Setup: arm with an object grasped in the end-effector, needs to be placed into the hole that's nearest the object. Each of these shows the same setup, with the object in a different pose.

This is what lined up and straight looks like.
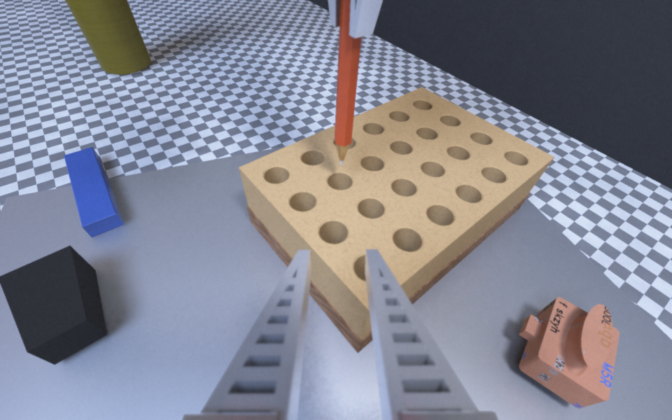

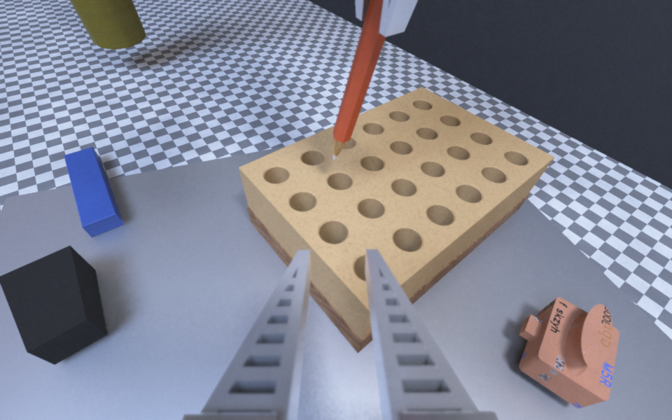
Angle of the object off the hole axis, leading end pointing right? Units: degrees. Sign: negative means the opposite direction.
-11
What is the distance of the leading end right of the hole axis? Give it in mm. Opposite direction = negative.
-4.7
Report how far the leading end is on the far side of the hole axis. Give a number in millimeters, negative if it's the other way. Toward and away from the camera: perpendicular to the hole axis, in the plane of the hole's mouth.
-5.3
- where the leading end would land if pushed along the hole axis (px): (332, 185)

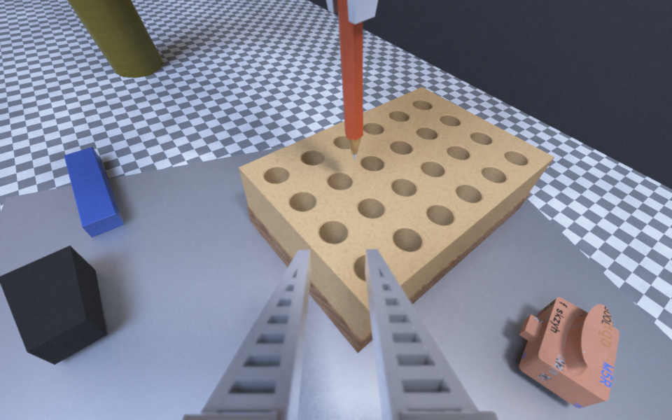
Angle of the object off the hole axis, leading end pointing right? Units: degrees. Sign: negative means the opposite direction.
6
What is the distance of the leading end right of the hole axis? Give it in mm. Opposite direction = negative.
8.1
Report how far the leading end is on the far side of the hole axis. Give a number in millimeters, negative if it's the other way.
-4.6
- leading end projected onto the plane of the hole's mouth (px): (351, 186)

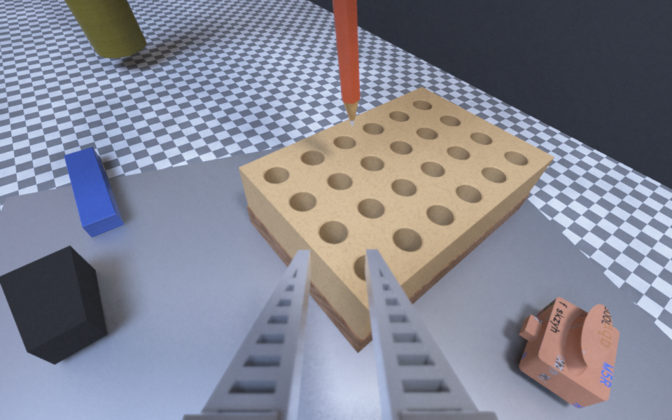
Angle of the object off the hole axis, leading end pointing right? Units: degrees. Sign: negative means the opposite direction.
7
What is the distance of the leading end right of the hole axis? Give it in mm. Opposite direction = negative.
5.0
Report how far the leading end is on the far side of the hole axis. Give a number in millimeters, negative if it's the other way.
4.3
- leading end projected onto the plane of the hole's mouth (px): (347, 176)

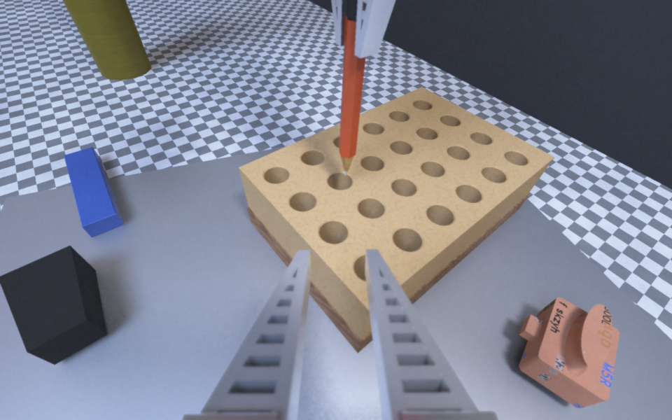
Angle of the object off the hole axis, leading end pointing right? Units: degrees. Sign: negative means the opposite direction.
1
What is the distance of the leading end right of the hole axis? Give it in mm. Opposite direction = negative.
3.4
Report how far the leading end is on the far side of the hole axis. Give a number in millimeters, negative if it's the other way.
-2.5
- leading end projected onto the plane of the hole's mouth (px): (344, 183)

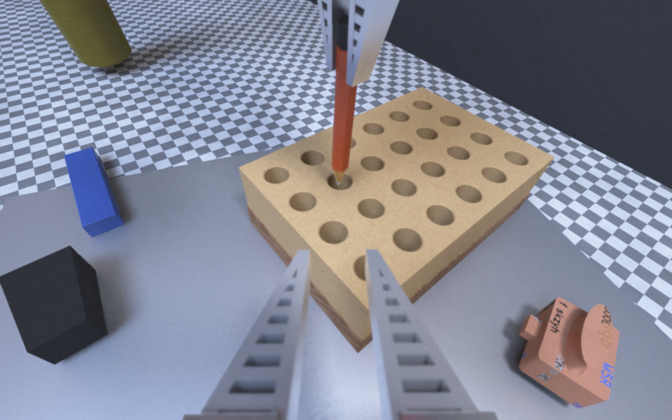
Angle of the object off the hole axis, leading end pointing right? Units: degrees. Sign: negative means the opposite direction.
0
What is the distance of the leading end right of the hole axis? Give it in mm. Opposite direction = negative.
-0.9
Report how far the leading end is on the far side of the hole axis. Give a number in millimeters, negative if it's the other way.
-4.9
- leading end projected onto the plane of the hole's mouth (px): (338, 185)

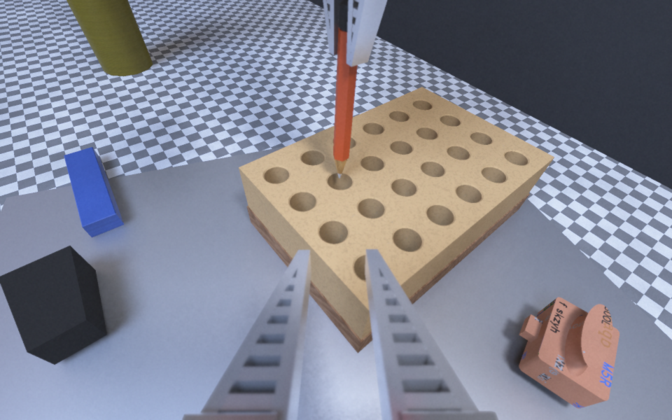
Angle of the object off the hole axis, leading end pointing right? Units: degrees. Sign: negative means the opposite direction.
0
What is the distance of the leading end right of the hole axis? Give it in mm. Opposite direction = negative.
-0.5
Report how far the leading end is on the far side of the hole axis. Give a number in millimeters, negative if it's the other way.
2.5
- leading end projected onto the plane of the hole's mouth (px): (339, 177)

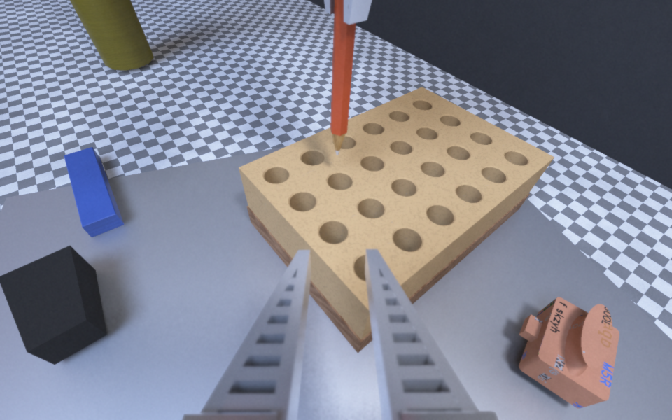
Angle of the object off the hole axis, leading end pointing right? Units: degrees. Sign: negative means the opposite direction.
0
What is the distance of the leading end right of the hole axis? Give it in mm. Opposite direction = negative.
-2.9
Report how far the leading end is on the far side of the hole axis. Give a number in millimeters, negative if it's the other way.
5.5
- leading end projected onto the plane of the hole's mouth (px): (336, 174)
